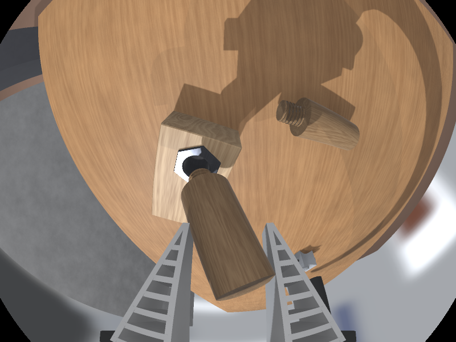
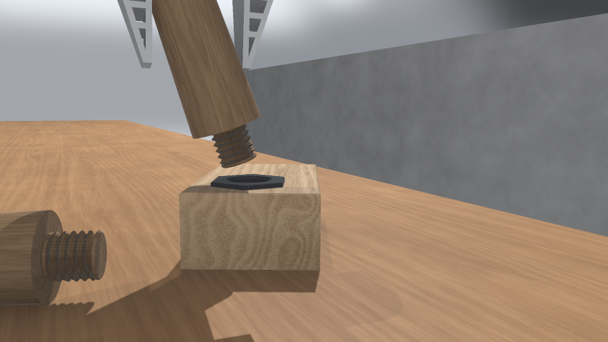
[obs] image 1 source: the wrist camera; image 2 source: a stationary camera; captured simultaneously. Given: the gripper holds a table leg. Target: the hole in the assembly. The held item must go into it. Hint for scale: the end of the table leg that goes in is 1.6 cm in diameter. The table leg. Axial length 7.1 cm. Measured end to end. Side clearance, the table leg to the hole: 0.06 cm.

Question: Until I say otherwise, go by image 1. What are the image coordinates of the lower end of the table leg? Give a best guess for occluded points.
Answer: [200, 177]
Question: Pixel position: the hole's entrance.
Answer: [196, 167]
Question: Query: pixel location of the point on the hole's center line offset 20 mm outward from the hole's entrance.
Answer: [191, 188]
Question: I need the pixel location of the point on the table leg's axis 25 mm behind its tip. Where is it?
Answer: [211, 206]
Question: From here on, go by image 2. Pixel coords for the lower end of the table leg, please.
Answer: [239, 161]
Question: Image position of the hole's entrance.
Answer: [249, 179]
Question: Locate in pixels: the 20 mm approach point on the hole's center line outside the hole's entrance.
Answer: [248, 130]
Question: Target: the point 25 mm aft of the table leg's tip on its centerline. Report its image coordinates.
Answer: [219, 104]
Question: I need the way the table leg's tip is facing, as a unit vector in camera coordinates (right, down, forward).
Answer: [0.30, 0.93, 0.23]
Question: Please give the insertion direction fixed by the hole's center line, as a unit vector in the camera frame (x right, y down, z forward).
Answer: [-0.01, 0.99, 0.13]
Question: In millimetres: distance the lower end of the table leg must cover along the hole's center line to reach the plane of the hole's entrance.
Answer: 7 mm
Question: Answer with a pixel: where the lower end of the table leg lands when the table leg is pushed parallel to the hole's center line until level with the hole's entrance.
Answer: [239, 178]
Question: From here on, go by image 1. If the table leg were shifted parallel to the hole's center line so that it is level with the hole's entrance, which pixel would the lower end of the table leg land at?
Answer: [201, 171]
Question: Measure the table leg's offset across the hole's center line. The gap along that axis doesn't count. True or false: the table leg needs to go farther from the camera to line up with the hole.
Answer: False
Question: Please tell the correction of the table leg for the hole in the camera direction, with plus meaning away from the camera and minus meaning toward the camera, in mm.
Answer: -2 mm
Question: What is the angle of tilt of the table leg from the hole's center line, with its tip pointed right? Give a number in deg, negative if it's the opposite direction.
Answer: -18
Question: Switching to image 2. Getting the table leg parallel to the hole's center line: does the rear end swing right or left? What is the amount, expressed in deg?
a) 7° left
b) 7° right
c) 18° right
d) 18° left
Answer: c
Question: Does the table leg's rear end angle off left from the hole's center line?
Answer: Yes
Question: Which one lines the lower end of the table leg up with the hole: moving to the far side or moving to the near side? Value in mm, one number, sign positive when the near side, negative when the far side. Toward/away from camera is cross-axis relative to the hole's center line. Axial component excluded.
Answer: 2
